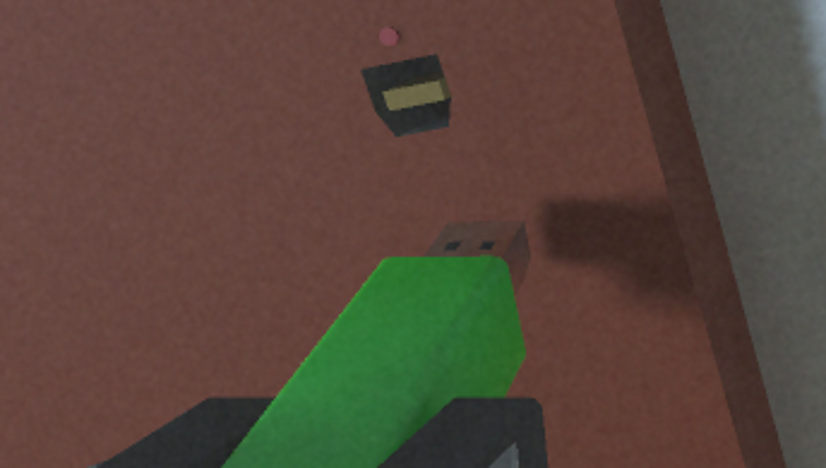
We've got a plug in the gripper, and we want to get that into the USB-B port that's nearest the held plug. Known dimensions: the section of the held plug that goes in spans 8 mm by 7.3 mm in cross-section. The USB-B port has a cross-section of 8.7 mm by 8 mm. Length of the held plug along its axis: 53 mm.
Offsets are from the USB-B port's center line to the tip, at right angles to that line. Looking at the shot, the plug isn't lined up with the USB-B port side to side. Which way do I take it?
Left
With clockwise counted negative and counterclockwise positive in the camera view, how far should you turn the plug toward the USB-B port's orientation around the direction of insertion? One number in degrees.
+10.9°
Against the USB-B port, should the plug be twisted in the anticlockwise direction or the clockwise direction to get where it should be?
anticlockwise
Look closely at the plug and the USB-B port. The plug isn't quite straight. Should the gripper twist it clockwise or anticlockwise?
anticlockwise
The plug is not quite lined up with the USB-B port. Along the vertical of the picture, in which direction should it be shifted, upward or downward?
Upward
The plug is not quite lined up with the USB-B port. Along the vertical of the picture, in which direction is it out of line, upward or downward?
Downward
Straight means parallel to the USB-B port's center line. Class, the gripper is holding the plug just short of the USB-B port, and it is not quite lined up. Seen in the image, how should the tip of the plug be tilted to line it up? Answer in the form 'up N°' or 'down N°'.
down 11.6°
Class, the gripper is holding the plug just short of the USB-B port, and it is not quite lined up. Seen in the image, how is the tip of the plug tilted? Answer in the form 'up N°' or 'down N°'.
up 11.6°
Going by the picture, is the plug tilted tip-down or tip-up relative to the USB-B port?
tip-up
